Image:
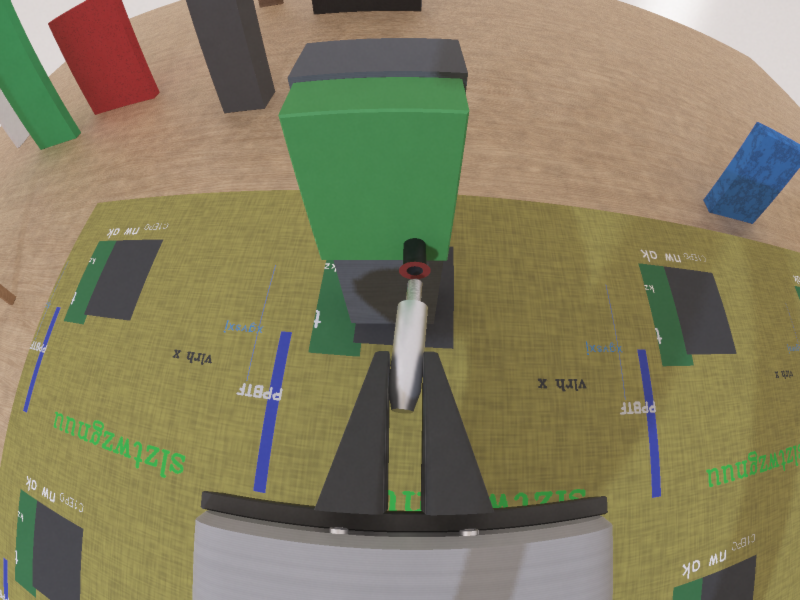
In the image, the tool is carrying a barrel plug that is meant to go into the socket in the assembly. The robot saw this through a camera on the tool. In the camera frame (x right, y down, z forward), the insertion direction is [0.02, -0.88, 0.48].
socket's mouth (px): [414, 270]
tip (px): [415, 281]
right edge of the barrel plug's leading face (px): [420, 281]
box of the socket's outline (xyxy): [406, 266, 423, 275]
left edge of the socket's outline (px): [406, 270]
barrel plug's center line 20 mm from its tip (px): [410, 329]
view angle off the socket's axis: 57°
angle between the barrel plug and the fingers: 5°
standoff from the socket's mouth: 2.8 mm
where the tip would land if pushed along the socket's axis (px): [415, 274]

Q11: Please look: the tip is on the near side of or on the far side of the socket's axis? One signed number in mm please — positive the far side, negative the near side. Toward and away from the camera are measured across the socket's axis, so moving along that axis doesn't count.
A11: 2.9

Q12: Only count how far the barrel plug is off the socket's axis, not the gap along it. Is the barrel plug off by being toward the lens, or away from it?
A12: Away from the lens, 2.9 mm.

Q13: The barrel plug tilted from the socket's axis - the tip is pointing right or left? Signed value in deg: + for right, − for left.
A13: 5

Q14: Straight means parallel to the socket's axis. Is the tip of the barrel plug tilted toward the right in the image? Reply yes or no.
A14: yes
